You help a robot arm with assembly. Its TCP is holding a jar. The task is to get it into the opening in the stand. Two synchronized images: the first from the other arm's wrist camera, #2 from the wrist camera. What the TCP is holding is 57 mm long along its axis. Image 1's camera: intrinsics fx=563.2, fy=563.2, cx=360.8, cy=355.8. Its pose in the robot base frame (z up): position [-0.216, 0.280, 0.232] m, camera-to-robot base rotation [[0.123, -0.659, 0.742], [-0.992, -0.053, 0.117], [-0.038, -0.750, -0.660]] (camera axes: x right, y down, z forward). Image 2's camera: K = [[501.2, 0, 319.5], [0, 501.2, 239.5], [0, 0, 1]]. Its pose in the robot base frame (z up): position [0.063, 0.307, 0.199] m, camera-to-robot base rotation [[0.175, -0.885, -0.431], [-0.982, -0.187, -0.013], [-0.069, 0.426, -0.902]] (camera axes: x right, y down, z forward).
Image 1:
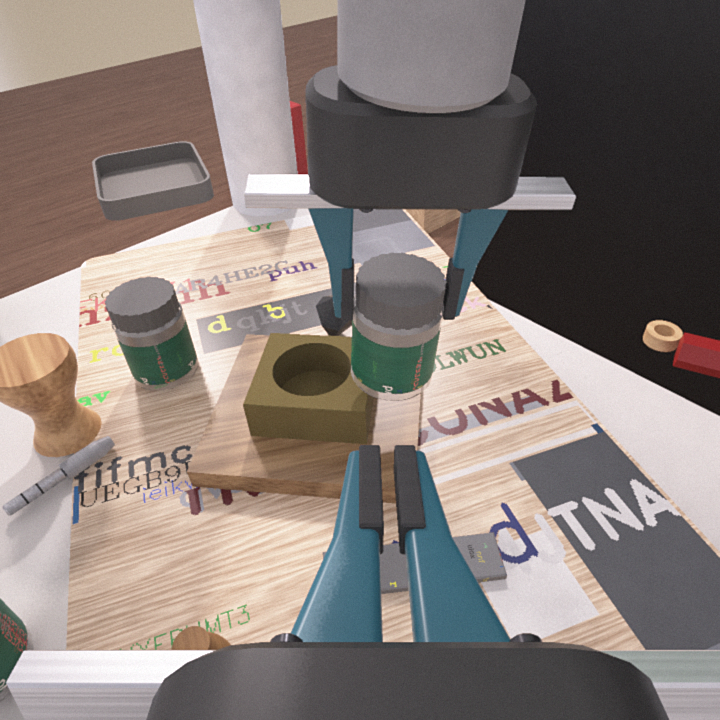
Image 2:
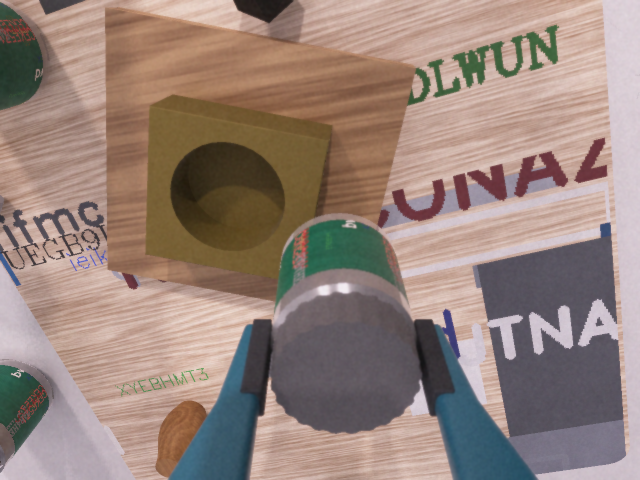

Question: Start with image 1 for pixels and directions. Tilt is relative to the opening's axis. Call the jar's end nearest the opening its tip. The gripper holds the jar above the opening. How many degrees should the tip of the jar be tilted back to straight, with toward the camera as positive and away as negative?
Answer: +4°
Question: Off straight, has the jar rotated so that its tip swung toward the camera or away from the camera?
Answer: Away from the camera
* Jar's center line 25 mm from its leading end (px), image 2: (341, 305)
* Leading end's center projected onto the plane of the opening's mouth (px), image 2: (339, 249)
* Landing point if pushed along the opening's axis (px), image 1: (391, 387)
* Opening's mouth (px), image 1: (311, 368)
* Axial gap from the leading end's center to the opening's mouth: 10.1 mm
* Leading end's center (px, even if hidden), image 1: (391, 372)
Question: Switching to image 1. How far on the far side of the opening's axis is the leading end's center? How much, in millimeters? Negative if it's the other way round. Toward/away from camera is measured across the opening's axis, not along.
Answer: -18.6
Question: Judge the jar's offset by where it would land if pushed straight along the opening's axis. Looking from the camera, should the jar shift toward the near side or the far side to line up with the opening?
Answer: Far side
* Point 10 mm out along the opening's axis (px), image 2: (220, 209)
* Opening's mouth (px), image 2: (227, 199)
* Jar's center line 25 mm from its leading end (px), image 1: (395, 334)
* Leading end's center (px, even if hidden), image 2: (338, 262)
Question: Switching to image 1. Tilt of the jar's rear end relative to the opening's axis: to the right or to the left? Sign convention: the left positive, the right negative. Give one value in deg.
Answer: -4
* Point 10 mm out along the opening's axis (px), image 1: (309, 353)
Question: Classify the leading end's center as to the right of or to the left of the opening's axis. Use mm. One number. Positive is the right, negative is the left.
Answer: 39.6
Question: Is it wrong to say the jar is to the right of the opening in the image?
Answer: No
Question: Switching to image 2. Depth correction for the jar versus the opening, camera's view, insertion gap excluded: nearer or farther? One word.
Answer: nearer
